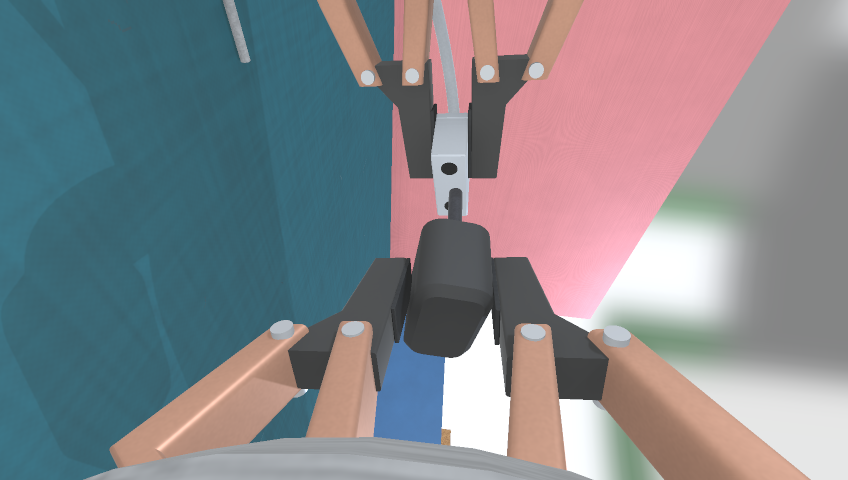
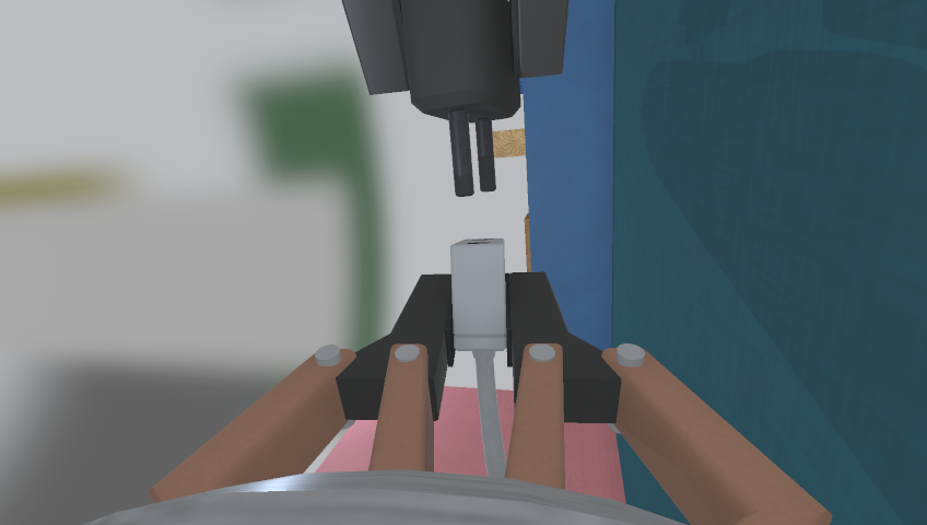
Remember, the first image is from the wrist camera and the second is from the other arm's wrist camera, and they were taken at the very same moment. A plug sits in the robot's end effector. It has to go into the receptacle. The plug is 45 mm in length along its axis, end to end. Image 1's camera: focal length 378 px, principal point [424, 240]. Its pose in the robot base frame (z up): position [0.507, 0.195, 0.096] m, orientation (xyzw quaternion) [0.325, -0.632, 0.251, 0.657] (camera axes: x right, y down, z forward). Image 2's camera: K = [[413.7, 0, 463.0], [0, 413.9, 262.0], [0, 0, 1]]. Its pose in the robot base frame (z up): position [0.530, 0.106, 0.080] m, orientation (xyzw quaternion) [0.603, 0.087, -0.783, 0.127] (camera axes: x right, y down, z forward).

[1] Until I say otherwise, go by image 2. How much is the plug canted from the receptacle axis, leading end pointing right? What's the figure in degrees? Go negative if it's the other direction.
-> 3

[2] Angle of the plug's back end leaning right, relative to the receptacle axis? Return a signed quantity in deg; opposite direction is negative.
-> -3

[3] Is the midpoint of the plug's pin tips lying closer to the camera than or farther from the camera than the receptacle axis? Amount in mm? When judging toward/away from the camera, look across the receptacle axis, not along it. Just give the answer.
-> 0.2 mm closer

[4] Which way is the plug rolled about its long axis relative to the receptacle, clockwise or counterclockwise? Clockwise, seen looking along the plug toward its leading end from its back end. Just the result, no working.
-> clockwise

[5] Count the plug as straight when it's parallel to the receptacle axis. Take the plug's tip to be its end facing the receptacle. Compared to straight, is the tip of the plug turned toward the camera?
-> No

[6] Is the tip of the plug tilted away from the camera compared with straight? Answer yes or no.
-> yes

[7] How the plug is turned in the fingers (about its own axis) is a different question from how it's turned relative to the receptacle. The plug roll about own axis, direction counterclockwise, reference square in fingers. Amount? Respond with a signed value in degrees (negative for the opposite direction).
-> -15
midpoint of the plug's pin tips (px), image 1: [449, 213]
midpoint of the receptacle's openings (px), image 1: [450, 188]
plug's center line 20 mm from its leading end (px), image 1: [447, 257]
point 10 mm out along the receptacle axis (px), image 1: [448, 209]
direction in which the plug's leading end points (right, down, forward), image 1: [0.07, -0.73, 0.68]
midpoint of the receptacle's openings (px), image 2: [480, 241]
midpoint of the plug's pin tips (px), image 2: [477, 193]
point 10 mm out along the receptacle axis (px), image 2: [479, 201]
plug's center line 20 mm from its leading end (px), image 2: [471, 109]
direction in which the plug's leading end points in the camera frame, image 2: [0.08, 0.98, 0.20]
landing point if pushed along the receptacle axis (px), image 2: [479, 241]
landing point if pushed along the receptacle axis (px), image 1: [451, 188]
